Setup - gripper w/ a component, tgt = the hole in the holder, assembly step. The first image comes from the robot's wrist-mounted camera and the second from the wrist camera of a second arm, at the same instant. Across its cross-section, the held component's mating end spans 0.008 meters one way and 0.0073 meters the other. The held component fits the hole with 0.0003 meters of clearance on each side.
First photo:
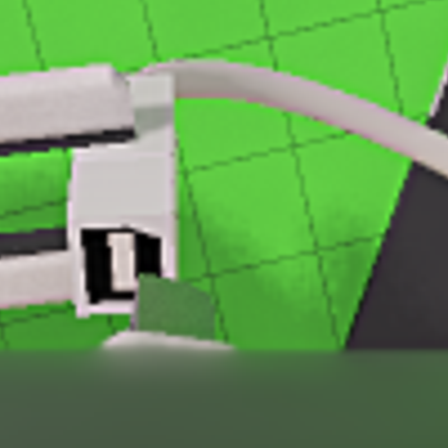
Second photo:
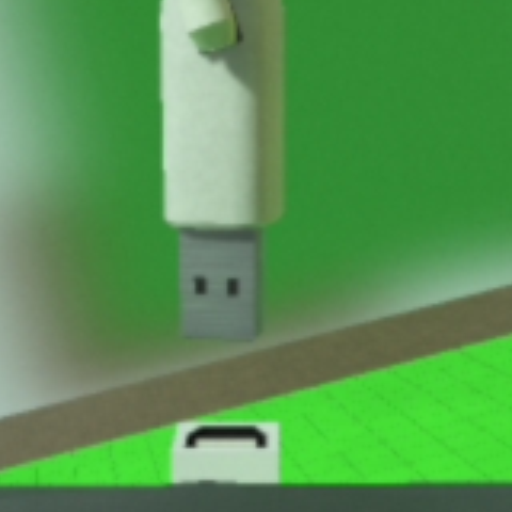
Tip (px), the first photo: (170,314)
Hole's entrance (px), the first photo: (122,265)
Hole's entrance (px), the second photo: (226,436)
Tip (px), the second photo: (226,333)
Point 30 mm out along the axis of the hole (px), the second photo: (223,147)
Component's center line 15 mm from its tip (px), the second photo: (225,192)
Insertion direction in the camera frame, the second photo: [0.00, 0.95, 0.30]
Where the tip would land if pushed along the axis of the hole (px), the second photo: (227,424)
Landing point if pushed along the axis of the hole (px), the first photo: (170,262)
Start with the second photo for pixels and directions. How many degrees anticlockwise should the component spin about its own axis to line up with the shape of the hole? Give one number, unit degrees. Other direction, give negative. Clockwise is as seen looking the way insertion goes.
14
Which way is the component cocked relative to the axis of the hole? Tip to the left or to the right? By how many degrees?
0°
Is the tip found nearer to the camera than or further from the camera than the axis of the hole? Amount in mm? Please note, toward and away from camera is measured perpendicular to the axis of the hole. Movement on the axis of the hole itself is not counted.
4.8 mm further
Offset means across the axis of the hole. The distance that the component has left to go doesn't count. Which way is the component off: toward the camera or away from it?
Away from the camera, 4.8 mm.
